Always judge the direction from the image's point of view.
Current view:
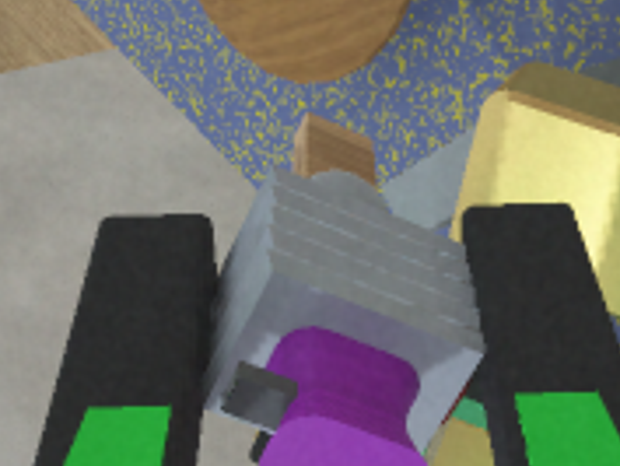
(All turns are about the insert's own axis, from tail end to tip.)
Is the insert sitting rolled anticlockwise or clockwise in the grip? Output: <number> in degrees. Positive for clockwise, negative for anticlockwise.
+26.9
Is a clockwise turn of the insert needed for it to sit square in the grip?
No
